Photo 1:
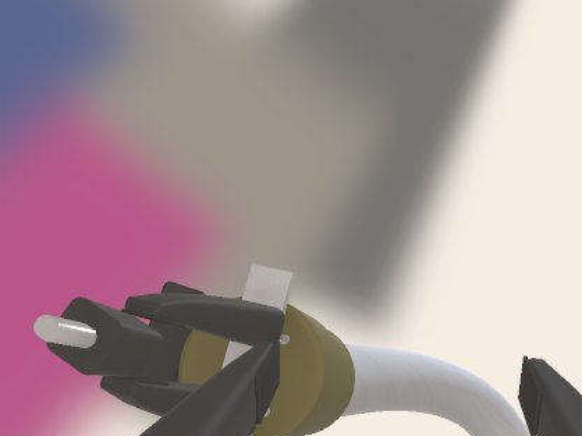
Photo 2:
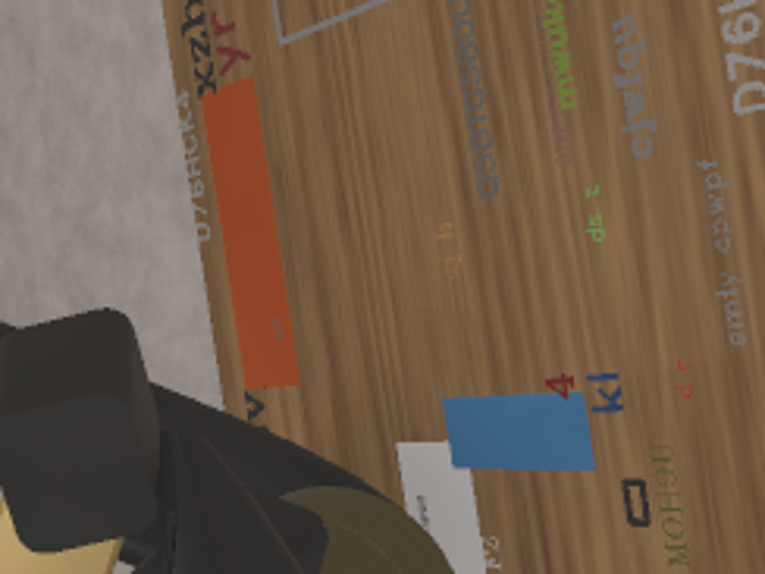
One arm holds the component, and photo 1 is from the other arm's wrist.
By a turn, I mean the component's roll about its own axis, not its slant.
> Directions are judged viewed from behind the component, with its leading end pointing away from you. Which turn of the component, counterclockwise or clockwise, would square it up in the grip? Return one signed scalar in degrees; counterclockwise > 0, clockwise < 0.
-19
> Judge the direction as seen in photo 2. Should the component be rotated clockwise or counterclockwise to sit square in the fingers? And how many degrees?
19° clockwise
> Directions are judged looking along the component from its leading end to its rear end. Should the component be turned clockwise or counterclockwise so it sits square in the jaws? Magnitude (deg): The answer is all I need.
19° counterclockwise
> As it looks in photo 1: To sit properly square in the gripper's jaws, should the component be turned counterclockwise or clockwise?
counterclockwise
